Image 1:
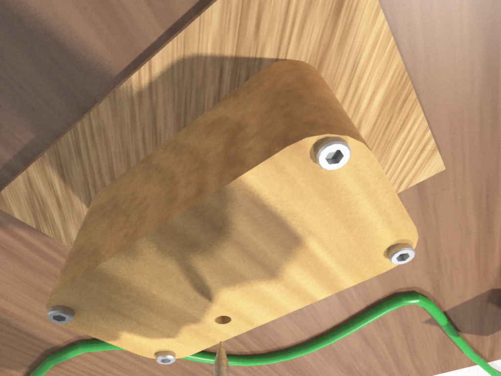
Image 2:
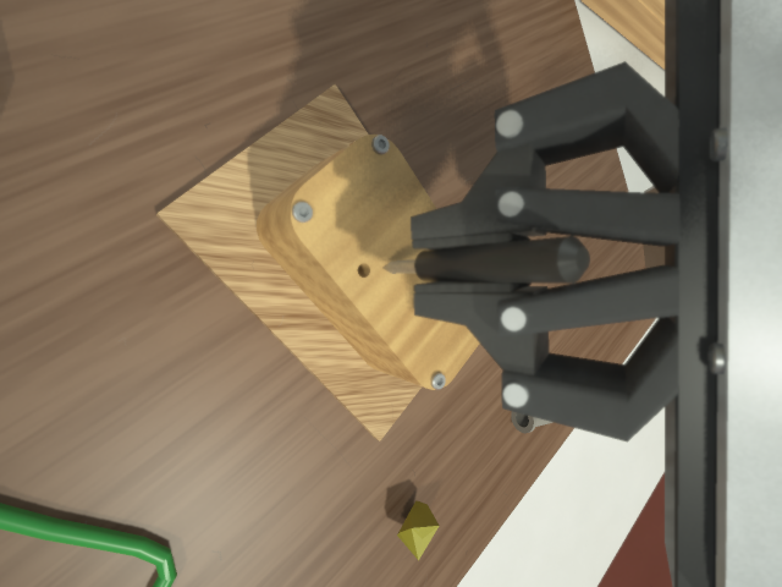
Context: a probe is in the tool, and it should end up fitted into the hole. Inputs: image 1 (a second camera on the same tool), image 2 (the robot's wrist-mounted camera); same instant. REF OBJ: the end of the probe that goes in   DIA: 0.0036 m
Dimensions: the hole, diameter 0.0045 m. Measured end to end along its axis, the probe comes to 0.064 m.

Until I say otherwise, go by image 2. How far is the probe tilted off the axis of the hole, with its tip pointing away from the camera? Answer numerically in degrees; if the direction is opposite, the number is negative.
0
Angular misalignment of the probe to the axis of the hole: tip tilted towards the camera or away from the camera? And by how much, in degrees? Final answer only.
0 degrees
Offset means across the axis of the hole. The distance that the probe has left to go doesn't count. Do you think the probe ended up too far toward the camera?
No
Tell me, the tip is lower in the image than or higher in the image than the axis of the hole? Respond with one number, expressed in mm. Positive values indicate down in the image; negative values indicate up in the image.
-1
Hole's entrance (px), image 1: x=223, y=320
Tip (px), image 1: x=221, y=341
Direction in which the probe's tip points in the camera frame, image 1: [-0.08, -0.64, 0.76]
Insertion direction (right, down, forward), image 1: [-0.08, -0.64, 0.76]
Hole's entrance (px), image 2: x=363, y=270
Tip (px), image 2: x=383, y=267
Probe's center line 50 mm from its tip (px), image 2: x=516, y=262
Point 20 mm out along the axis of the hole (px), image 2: x=400, y=269
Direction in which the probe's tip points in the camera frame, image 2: [-0.54, -0.03, 0.84]
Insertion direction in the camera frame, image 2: [-0.54, -0.03, 0.84]
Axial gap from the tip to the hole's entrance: 7 mm
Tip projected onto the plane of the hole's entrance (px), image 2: x=371, y=268
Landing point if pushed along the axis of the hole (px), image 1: x=220, y=314
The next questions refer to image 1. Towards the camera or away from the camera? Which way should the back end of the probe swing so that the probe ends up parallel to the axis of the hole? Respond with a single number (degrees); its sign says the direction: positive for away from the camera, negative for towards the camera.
0
